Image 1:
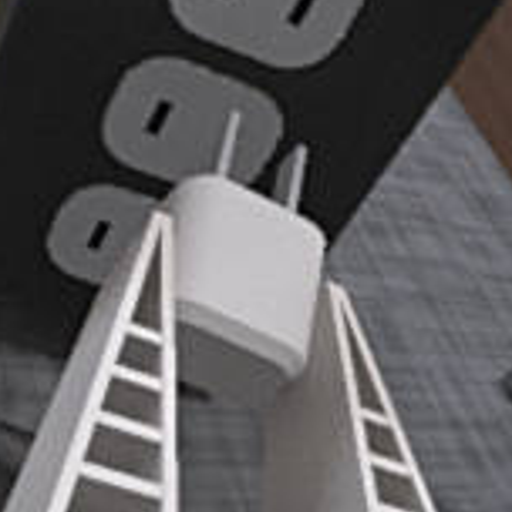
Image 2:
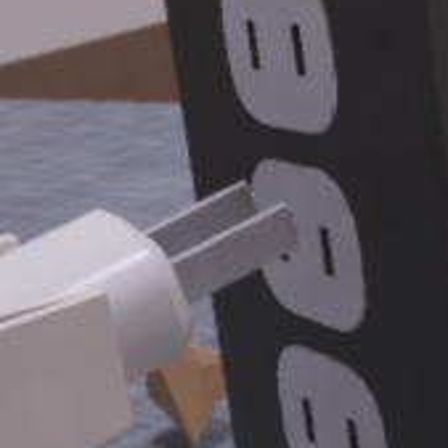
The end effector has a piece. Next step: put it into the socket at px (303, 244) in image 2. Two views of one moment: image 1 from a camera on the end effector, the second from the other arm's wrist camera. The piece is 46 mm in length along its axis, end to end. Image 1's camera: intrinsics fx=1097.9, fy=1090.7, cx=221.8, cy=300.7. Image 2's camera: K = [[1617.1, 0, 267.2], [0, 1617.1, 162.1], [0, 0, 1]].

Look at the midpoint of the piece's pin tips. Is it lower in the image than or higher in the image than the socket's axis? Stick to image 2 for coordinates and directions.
higher
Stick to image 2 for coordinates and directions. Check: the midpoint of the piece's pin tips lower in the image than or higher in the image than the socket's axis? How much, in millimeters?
5.7 mm higher
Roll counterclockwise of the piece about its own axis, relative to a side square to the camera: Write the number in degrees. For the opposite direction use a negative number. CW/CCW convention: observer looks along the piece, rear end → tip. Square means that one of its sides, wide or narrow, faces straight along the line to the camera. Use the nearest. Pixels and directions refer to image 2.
-24
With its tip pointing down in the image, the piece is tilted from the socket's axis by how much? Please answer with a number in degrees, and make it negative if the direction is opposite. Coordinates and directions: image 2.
-11
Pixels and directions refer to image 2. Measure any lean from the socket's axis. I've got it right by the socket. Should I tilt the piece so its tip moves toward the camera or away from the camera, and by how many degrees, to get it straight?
Tip away from the camera, 10°
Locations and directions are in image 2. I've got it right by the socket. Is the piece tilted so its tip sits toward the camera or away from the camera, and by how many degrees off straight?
Tip toward the camera, 10°
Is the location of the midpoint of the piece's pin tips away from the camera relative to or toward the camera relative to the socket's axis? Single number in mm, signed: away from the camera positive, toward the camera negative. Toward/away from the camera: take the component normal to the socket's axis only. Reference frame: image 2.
-10.7
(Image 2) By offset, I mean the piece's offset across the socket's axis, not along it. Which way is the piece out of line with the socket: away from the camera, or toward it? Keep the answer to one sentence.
It is out of line toward the camera.
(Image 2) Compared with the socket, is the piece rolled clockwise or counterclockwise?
clockwise
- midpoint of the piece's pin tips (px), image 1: (261, 138)
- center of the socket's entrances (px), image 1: (192, 130)
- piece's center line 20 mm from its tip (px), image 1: (241, 227)
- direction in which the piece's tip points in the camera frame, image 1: [0.17, -0.78, 0.60]
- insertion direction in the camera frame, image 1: [-0.02, -0.68, 0.73]
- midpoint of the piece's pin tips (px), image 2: (273, 211)
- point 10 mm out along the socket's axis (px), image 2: (244, 262)
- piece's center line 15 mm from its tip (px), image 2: (178, 260)
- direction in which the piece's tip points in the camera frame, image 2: [0.85, -0.43, 0.30]
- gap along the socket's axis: 8.7 mm
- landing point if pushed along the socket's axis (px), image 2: (327, 196)
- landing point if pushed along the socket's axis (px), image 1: (258, 110)
